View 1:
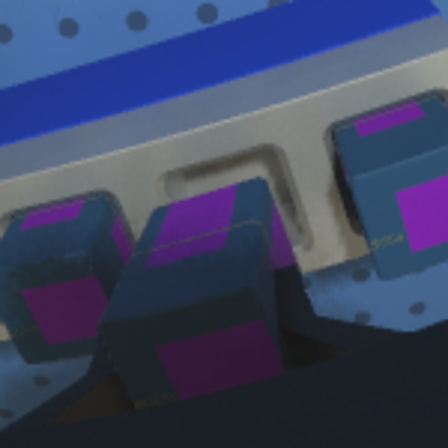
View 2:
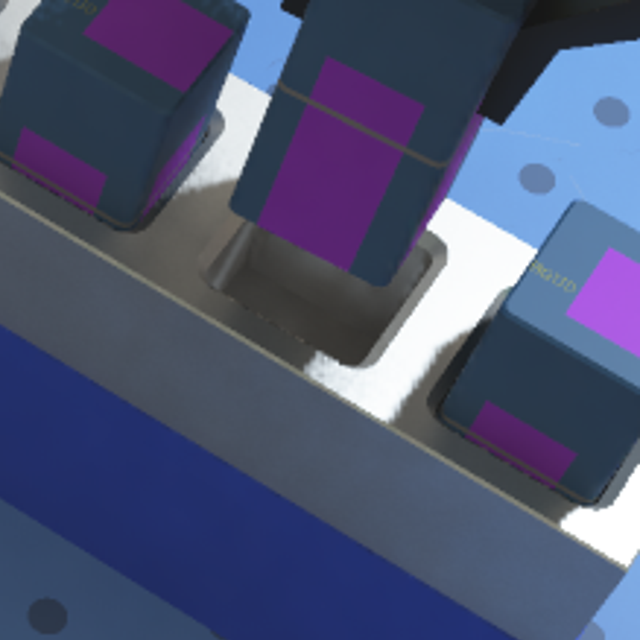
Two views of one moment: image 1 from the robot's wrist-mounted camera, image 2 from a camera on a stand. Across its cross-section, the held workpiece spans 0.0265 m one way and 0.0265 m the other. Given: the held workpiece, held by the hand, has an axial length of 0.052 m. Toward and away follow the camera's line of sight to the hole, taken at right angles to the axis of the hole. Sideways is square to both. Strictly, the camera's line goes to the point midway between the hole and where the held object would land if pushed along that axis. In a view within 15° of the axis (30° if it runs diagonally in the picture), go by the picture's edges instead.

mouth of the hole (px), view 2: [323, 259]
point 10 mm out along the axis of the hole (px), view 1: [235, 236]
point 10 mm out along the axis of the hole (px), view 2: [343, 219]
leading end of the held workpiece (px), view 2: [337, 201]
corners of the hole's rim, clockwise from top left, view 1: [159, 181], [274, 148], [308, 247], [198, 277]
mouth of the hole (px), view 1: [235, 215]
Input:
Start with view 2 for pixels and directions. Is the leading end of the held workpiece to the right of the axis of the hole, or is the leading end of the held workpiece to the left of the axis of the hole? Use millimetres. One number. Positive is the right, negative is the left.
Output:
-1.8
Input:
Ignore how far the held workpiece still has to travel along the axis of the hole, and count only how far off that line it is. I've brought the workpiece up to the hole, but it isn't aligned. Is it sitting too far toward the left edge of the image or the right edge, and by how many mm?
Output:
The left edge, 1.8 mm
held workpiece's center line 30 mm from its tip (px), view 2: [405, 49]
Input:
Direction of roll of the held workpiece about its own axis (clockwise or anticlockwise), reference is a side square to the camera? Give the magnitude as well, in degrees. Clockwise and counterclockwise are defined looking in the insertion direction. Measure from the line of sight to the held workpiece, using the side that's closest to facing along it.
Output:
clockwise, 7 degrees
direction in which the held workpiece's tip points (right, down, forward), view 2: [-0.14, 0.57, 0.81]
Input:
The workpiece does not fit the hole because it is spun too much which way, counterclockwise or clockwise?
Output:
counterclockwise
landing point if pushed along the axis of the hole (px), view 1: [227, 217]
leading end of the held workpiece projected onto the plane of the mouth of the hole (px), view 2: [313, 253]
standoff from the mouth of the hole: 12.8 mm
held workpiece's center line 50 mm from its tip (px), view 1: [202, 369]
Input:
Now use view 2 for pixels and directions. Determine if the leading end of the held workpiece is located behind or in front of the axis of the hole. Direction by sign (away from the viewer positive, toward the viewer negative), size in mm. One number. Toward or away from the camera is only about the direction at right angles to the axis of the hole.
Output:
0.3
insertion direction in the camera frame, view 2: [-0.10, 0.47, 0.88]
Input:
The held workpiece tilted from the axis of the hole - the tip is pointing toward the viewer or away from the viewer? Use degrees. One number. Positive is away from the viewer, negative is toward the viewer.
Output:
-7
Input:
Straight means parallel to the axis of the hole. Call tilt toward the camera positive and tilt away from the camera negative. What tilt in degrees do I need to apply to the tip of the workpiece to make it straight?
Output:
-7°
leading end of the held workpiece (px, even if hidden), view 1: [227, 244]
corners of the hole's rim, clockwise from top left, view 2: [288, 159], [442, 248], [360, 364], [203, 271]
